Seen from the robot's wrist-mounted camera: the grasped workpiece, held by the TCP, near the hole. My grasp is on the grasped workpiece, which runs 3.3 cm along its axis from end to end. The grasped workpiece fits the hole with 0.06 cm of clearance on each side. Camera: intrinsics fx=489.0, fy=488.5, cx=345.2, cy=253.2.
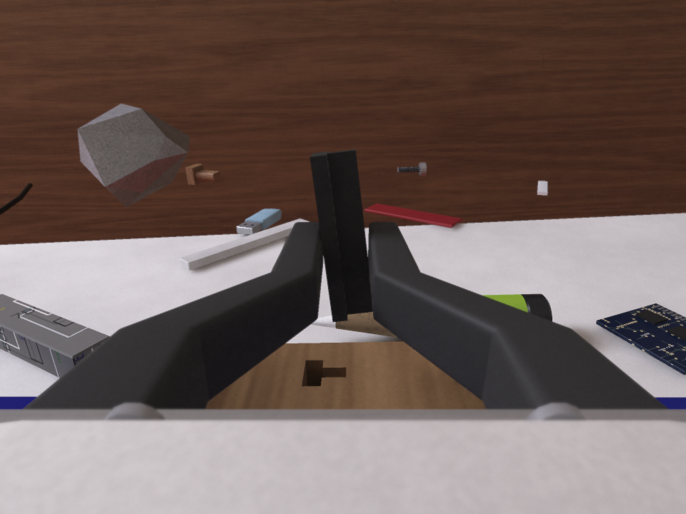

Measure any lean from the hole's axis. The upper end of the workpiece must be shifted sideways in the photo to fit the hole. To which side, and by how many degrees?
Right, 5°
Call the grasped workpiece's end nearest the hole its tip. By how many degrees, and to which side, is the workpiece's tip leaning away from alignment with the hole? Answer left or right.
5 degrees, right
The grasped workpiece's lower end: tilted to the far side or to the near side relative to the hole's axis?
Near side
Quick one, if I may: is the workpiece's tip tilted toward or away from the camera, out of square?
Toward
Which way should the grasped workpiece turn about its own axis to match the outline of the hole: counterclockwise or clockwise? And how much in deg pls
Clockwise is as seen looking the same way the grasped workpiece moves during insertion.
Clockwise, 1 degree
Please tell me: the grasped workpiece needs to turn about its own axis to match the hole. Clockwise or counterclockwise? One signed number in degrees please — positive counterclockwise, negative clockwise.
-1
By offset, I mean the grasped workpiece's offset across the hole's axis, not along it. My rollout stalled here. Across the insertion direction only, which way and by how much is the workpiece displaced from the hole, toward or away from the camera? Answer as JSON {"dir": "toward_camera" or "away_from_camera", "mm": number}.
{"dir": "toward_camera", "mm": 2.7}
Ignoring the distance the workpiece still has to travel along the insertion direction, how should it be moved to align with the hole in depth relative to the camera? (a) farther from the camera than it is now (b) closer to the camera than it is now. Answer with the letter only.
a
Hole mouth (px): (324, 372)
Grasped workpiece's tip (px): (353, 311)
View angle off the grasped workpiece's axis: 67 degrees
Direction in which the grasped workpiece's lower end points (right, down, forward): [0.12, 0.95, 0.28]
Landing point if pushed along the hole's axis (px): (355, 378)
